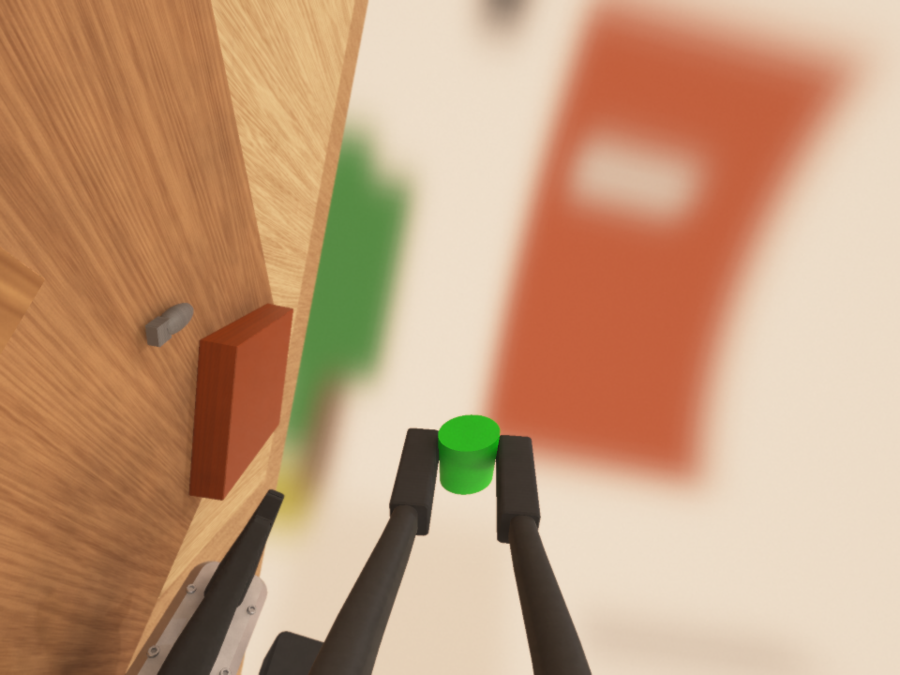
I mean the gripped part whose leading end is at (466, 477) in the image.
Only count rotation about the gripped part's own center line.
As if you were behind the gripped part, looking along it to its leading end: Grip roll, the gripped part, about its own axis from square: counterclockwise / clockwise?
counterclockwise
